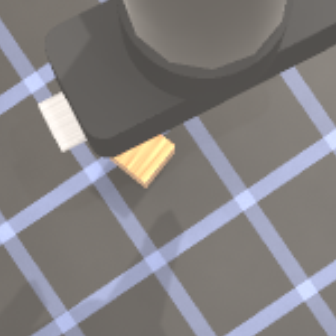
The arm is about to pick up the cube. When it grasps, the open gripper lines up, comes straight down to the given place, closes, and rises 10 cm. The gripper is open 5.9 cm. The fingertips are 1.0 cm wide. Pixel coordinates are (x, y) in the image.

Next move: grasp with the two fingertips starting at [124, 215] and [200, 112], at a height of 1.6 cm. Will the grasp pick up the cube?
Yes.
